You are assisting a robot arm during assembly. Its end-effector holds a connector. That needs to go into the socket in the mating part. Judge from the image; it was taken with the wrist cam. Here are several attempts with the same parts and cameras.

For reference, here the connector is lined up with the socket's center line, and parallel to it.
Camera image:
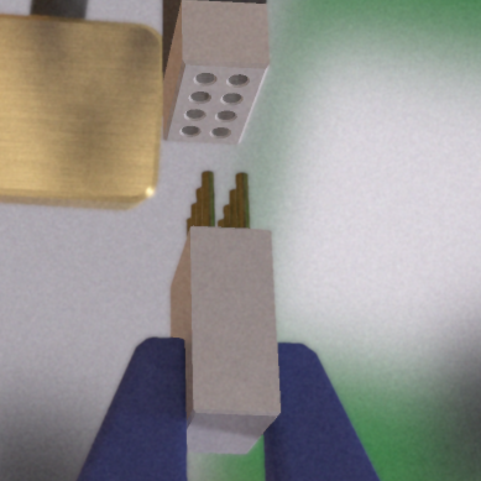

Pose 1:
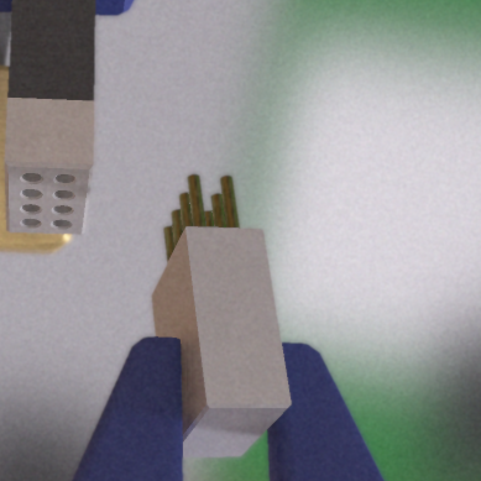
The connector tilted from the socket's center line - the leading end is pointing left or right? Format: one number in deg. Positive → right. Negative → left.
-4
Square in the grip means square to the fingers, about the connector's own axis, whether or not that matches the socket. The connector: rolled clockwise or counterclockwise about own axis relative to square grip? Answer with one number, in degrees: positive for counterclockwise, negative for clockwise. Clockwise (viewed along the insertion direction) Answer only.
-6
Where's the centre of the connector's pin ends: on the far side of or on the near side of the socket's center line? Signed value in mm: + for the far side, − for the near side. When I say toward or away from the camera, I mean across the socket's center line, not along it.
-0.8
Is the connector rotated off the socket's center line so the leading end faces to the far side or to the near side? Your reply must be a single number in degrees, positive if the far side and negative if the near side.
3
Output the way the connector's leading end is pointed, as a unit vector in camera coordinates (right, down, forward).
[-0.06, -0.90, 0.44]

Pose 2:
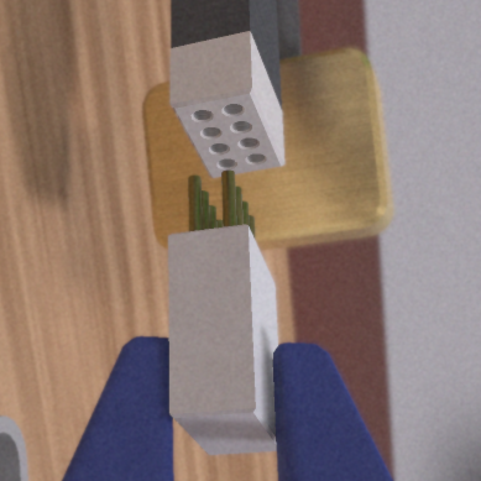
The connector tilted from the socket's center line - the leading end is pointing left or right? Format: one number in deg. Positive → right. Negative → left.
0
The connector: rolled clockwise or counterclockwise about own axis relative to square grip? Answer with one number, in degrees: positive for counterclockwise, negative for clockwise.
23
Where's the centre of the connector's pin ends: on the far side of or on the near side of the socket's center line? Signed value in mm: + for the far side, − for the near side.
-4.6
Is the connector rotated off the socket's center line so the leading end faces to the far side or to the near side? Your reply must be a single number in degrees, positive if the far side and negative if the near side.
-3
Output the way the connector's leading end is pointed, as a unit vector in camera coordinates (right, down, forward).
[0.03, -0.92, 0.38]

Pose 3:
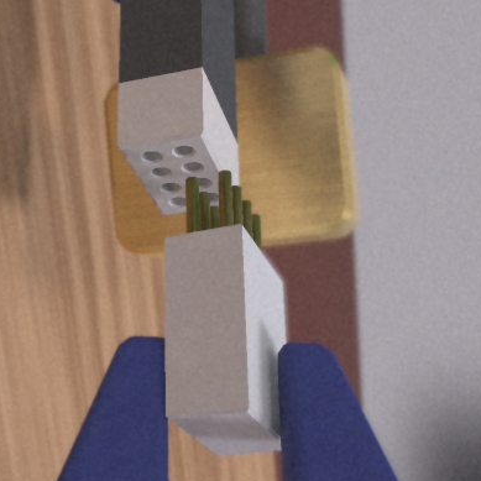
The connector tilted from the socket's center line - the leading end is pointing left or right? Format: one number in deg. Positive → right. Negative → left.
0
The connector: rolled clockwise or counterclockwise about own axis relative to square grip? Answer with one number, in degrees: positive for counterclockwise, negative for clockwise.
28
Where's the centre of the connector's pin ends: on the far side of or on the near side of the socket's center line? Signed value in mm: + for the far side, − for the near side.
-0.5
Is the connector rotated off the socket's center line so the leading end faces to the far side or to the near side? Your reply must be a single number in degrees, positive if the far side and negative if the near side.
-1
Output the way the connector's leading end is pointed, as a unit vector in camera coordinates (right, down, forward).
[0.03, -0.92, 0.38]

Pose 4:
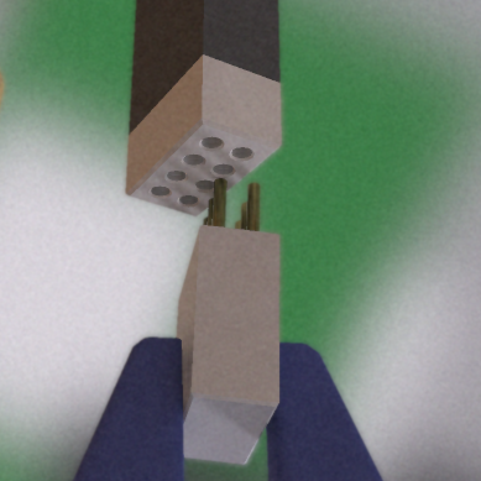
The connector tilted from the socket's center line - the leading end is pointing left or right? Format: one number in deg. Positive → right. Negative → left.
1
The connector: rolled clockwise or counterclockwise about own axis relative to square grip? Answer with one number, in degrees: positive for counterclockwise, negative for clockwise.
0
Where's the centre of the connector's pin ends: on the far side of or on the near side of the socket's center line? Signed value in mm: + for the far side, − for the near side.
6.7
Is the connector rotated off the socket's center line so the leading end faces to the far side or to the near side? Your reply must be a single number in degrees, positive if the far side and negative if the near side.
5
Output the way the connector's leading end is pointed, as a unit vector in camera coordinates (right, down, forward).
[0.10, -0.86, 0.50]

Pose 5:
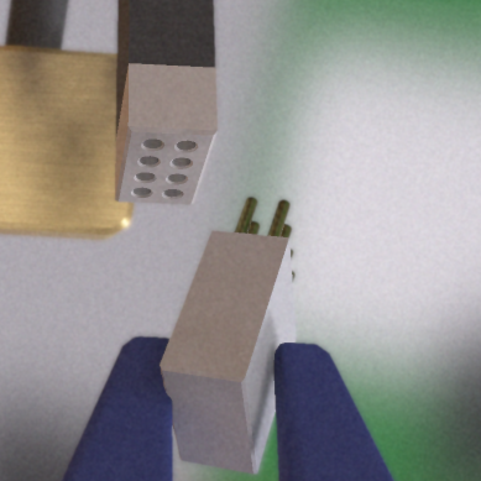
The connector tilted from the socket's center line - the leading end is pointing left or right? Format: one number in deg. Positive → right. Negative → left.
16
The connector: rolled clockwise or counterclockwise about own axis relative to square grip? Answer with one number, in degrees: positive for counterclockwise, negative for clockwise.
15
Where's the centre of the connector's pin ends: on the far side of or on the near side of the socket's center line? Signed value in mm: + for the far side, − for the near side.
5.9
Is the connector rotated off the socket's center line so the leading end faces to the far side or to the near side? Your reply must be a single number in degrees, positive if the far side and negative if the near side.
20
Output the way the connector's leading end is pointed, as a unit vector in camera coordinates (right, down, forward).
[0.34, -0.72, 0.61]

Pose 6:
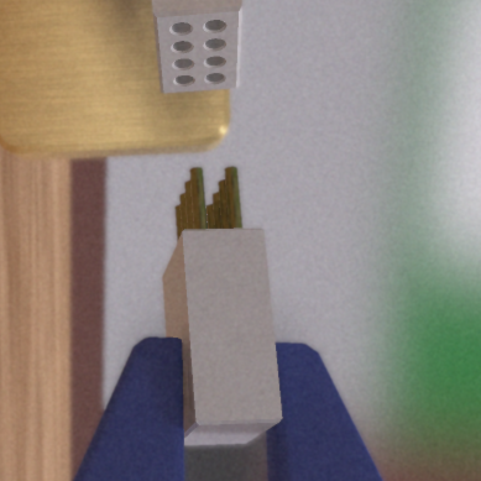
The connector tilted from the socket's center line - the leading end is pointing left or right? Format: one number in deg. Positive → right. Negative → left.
-2
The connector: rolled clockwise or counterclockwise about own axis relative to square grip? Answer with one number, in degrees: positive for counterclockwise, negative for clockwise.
0
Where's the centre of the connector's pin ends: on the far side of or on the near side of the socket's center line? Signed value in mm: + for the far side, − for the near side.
0.3
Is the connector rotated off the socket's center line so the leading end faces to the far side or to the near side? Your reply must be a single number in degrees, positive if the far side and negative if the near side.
-4
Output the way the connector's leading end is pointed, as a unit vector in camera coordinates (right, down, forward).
[-0.04, -0.96, 0.27]

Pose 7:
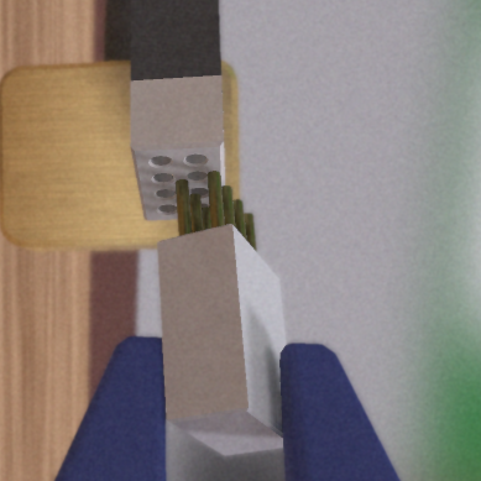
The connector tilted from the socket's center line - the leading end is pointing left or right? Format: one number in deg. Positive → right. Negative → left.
-3
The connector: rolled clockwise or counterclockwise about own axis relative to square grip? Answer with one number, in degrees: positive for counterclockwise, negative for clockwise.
30
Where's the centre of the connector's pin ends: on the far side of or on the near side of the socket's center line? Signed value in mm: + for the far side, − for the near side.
2.5
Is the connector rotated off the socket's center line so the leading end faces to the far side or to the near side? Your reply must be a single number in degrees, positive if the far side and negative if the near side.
0
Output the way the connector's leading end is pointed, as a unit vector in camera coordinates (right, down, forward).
[-0.02, -0.92, 0.39]
